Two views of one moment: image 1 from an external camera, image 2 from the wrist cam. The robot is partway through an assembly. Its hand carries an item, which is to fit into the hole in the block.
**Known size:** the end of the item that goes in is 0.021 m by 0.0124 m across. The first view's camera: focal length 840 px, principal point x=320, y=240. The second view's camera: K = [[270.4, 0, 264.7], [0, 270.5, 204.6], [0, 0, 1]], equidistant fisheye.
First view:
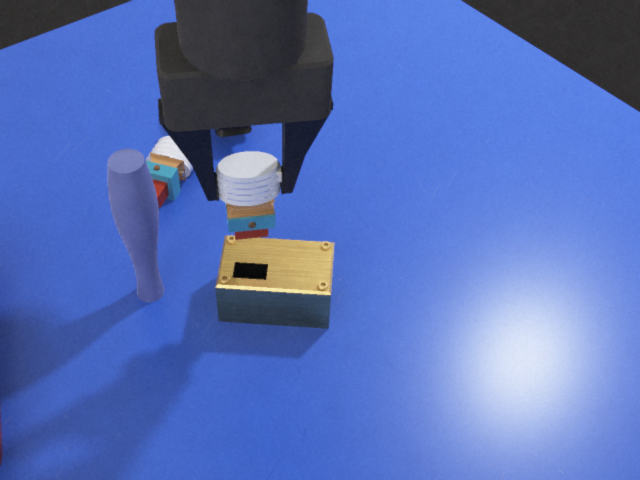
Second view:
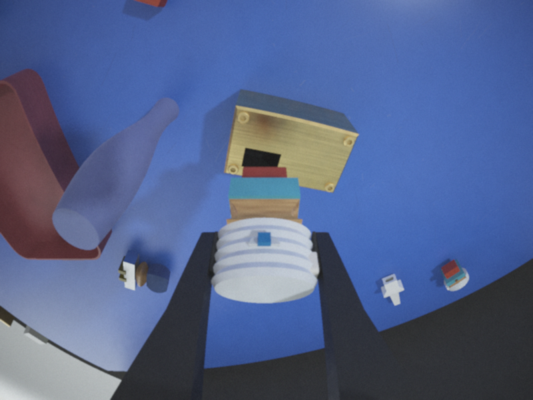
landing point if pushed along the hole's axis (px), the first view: x=252, y=261
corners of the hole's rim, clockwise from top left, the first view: x=234, y=261, x=268, y=264, x=266, y=279, x=232, y=277
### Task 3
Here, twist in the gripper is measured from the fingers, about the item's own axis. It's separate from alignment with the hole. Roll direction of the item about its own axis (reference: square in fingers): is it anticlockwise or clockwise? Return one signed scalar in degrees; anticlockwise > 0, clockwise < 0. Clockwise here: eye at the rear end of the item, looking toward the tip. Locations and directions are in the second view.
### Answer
0
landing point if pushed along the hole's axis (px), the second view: x=264, y=148
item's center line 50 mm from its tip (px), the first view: x=248, y=179
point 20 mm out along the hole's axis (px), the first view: x=249, y=250
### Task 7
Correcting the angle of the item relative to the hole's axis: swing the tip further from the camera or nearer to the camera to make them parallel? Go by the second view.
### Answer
further
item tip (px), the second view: x=264, y=176
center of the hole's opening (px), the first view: x=250, y=270
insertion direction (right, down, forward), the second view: [-0.01, -0.63, 0.78]
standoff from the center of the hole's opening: 30 mm
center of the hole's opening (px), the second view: x=261, y=160
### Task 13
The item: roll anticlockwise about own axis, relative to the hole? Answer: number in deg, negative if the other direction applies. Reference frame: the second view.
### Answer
13
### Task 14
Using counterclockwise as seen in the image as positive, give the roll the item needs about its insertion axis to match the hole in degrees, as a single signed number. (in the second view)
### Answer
-13
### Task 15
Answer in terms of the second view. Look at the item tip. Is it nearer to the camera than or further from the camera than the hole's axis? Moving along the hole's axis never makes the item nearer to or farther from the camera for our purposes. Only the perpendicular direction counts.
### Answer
nearer
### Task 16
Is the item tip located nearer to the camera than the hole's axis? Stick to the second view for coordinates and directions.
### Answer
yes
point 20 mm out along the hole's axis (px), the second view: x=260, y=178
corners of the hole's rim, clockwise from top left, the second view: x=245, y=147, x=281, y=154, x=276, y=172, x=241, y=166
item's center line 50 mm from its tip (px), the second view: x=264, y=260
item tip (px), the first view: x=250, y=230
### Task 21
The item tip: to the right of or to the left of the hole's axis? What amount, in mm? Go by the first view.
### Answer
right, 1 mm
